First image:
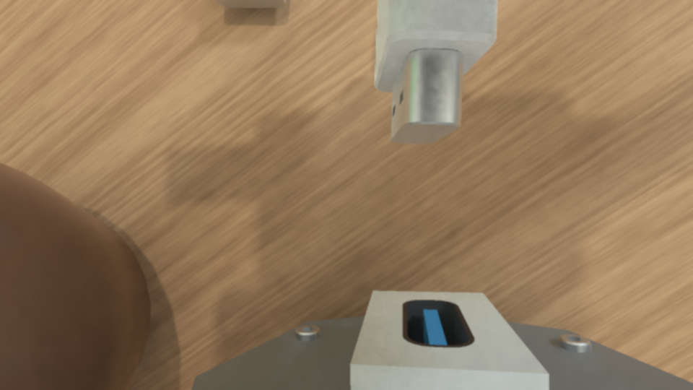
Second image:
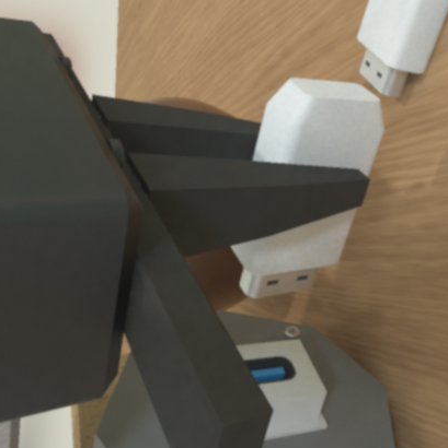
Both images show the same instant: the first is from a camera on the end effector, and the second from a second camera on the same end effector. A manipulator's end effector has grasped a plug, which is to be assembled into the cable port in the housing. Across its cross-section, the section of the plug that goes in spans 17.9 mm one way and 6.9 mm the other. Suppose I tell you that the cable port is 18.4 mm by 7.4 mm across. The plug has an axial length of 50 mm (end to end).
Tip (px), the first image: [421, 135]
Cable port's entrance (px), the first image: [433, 319]
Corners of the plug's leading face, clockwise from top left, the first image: [406, 122], [466, 125], [431, 144], [389, 143]
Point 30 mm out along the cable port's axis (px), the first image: [429, 105]
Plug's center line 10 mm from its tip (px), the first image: [423, 64]
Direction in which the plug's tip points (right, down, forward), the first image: [-0.04, 1.00, 0.01]
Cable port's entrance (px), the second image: [258, 371]
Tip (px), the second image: [276, 284]
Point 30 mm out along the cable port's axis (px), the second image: [284, 273]
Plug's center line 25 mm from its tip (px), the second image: [303, 195]
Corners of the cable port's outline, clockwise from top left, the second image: [218, 364], [286, 356], [296, 377], [226, 387]
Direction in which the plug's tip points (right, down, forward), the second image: [-0.29, 0.86, 0.42]
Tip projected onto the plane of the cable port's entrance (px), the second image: [254, 367]
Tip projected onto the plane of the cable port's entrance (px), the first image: [424, 320]
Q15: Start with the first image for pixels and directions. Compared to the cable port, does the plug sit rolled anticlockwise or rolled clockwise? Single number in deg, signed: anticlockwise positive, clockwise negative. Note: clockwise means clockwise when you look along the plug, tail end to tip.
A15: +8
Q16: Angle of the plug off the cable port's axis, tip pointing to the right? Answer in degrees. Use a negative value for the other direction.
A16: -3
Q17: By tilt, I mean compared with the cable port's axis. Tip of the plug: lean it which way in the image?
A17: Right
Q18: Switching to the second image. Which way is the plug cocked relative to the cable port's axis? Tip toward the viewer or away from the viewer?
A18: Away
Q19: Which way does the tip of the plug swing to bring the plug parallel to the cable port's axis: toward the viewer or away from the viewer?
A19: Toward
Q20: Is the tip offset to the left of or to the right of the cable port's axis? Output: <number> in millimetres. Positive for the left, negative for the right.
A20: +1.0
